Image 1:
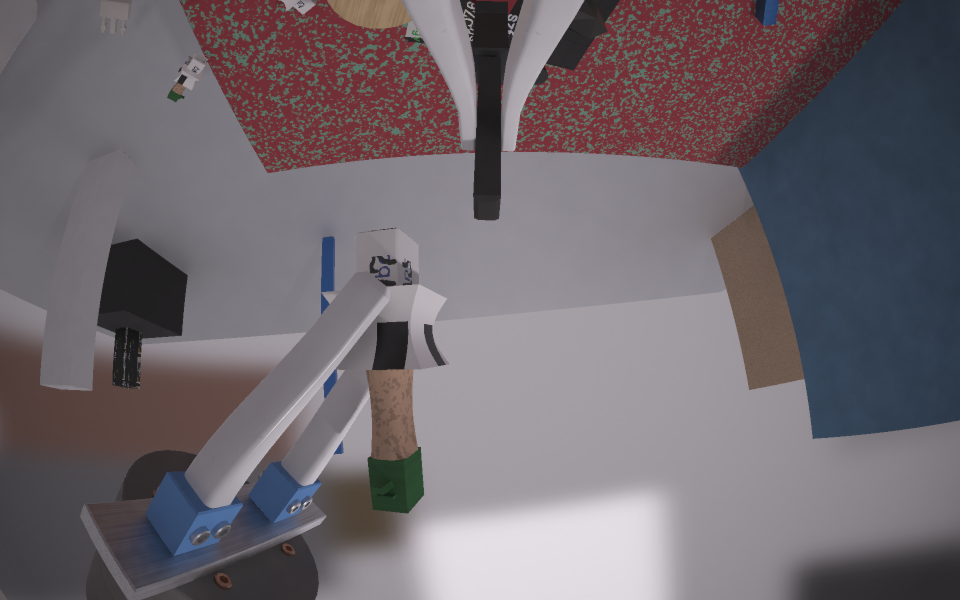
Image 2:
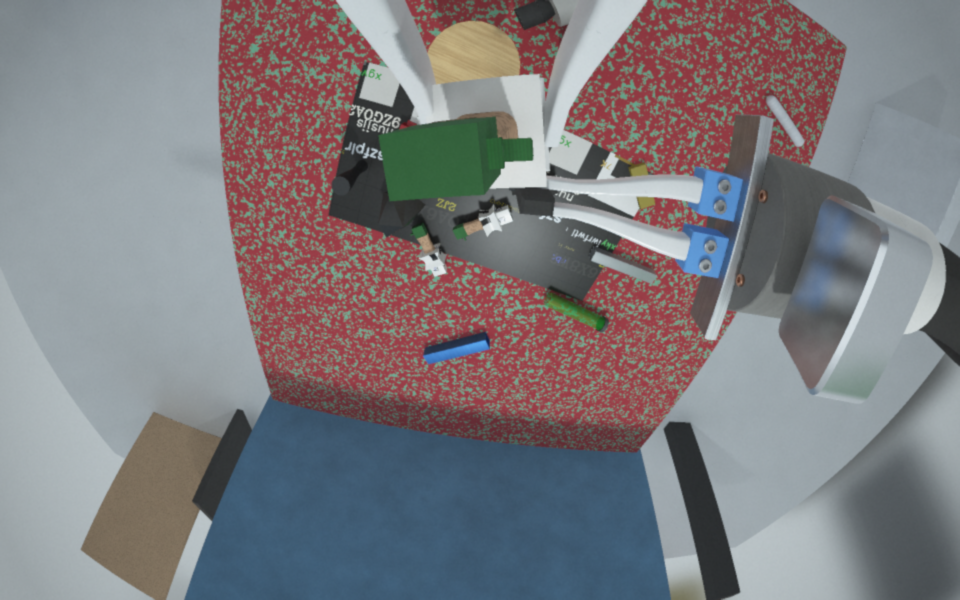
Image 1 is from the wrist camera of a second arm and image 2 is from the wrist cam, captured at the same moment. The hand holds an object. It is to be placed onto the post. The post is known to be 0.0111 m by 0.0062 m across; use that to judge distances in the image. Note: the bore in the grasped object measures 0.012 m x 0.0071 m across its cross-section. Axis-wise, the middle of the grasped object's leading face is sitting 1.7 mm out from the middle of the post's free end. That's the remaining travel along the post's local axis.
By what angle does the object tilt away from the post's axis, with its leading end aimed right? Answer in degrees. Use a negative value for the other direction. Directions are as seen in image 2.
9
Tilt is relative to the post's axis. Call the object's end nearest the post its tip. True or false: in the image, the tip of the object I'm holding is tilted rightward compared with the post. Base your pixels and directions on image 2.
True
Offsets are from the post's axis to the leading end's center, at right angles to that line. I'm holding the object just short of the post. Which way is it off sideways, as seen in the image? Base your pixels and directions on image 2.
Left.
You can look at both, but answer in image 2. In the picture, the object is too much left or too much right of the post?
Too much left
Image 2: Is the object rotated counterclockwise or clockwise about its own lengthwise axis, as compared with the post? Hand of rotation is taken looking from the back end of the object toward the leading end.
Counterclockwise
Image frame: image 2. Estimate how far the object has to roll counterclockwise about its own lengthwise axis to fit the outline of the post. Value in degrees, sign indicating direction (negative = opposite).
-9
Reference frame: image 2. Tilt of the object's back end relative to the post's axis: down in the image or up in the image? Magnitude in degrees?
4 degrees down
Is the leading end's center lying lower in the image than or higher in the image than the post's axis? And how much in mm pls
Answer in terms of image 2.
26.8 mm higher
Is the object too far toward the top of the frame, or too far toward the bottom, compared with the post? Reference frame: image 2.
Too far toward the top
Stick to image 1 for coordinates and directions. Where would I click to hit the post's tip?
(486, 211)
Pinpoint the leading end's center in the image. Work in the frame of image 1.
(388, 238)
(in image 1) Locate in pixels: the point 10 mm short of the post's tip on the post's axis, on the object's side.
(485, 250)
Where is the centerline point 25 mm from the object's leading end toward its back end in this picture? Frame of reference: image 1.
(389, 332)
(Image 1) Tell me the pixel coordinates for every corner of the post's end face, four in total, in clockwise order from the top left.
(478, 201), (495, 202), (494, 220), (478, 220)
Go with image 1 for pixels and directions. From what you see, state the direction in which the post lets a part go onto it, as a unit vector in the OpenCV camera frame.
[0.03, -0.96, 0.28]
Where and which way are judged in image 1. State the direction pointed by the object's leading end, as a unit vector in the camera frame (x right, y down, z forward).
[-0.04, -0.99, 0.13]
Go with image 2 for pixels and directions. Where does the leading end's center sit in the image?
(506, 123)
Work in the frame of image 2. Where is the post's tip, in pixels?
(537, 207)
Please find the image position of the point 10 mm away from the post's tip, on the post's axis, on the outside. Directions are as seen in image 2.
(540, 214)
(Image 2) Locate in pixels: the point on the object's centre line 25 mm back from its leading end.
(491, 130)
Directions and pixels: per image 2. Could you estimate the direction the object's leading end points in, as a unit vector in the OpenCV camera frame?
[0.21, -0.50, 0.84]
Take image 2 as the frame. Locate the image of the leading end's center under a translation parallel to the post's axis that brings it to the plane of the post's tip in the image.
(506, 123)
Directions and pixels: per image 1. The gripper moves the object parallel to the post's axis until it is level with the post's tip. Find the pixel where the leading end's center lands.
(389, 233)
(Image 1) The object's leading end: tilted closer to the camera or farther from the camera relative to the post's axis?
Closer
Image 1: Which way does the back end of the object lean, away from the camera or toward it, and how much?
Away from the camera, 8 degrees.
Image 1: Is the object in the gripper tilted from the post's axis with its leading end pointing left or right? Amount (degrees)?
5 degrees left
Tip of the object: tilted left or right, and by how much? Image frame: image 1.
Left by 5°
